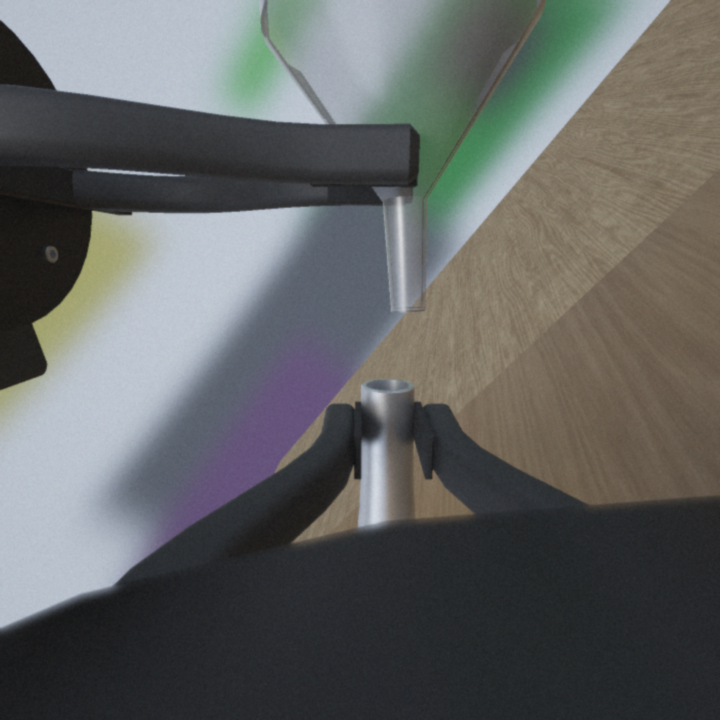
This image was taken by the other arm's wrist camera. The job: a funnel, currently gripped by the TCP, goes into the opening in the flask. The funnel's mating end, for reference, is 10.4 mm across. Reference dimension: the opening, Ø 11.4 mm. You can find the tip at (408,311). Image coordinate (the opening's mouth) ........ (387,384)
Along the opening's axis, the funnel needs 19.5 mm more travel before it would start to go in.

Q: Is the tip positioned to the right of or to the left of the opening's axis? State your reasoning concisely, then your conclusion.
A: Tip at (408,311), opening at (387,384)
Gap along the axis ≈ 19.5 mm
Pushed straight in, it lands at (407,389)
Its miss has a component of 19.5 px to the right
Scale that way ≈ 3.94 px/mm
Offset = 19.5 / 3.94 = 4.9 mm
So: Right
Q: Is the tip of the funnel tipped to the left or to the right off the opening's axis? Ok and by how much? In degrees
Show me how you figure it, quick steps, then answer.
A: Tip at (408,311)
50 mm back along its center line: (401,91)
If it were straight, that would be at (411,88)
The difference has a component of 10.0 px to the left
At about 4.45 px/mm, that's 10.0 / 4.45 = 2.2 mm
Its tail end leans asin(2.2 / 50) = 3° that way, so its tip points to the right
So: 3° right
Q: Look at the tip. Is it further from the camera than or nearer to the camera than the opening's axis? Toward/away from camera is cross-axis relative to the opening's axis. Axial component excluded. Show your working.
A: Tip at (408,311), opening at (387,384)
Gap along the axis ≈ 19.5 mm
Pushed straight in, it lands at (407,389)
Its miss has a component of 4.2 px nearer to the camera
Scale that way ≈ 0.97 px/mm
Offset = 4.2 / 0.97 = 4.3 mm
So: Nearer
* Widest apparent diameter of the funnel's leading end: 34 px
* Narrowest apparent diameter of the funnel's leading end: 2 px
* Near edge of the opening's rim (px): (387,390)
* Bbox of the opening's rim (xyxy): [365, 379, 409, 390]
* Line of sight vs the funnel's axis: 87°
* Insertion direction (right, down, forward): [0.00, 0.99, 0.17]
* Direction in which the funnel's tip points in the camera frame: [0.05, 0.99, 0.14]
